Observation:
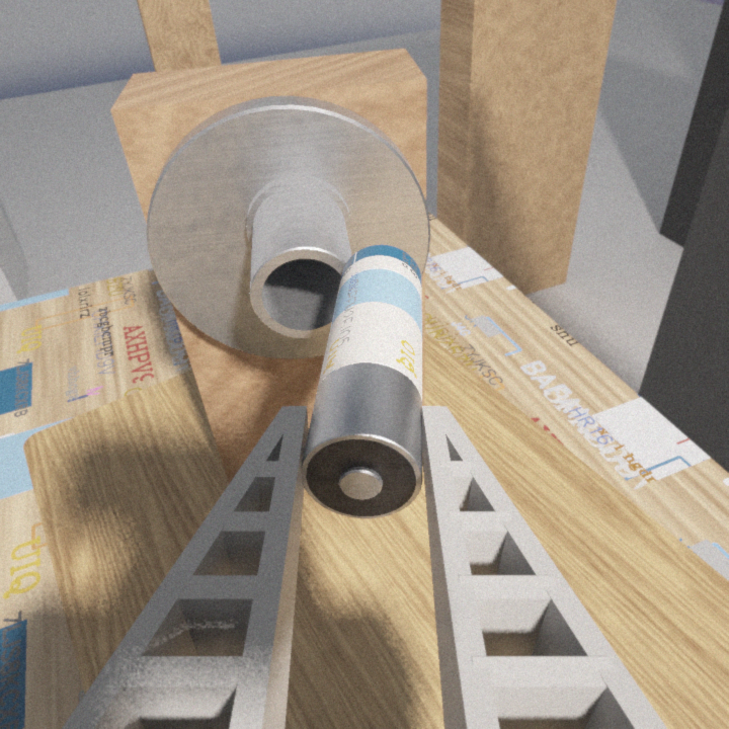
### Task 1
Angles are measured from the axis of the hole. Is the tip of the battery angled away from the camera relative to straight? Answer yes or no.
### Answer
yes
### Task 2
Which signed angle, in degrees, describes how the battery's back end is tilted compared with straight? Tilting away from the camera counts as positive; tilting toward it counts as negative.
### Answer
-4°
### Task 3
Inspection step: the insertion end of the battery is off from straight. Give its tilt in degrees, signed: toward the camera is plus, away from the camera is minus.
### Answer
-4°
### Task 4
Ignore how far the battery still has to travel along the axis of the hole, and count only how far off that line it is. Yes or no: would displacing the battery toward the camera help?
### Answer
No
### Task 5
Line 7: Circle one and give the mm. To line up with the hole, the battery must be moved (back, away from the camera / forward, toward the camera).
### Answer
Back, away from the camera, 2 mm
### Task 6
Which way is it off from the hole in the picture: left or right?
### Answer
Right
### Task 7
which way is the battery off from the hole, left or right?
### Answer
right
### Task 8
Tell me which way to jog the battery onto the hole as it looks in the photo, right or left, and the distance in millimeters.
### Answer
Left, 21 millimeters
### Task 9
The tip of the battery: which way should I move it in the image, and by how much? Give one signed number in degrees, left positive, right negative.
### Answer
11°
